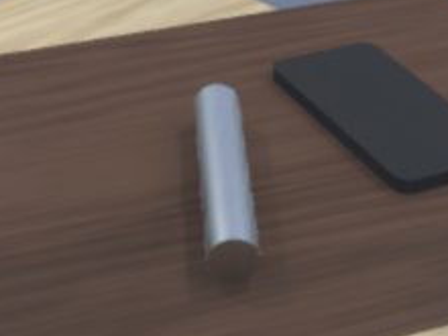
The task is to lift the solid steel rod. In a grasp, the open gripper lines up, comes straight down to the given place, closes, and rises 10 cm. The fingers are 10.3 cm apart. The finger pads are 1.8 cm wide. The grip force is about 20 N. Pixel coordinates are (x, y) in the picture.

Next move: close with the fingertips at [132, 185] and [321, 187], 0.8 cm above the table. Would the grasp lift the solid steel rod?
Yes
